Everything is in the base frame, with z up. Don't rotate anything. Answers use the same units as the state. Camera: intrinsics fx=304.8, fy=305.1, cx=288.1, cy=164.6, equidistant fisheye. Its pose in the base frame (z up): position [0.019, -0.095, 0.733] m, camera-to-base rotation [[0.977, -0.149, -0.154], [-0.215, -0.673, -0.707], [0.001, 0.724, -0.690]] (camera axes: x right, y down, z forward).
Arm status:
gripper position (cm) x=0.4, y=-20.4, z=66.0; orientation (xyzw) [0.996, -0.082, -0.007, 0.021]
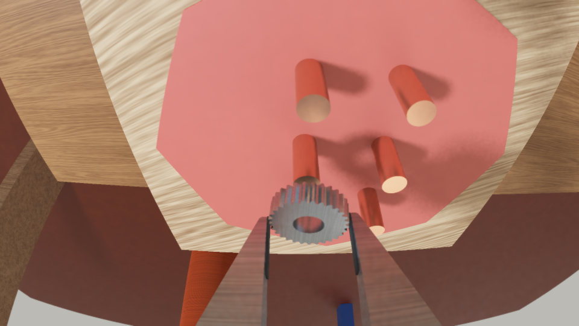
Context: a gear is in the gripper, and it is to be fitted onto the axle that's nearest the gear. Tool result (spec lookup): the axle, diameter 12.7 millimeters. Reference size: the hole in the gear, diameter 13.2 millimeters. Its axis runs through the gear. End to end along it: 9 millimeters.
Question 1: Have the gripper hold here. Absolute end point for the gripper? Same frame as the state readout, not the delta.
x=0.4, y=-20.4, z=66.0
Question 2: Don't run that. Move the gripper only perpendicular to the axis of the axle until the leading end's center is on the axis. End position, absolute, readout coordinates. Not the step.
x=0.3, y=-20.5, z=66.0
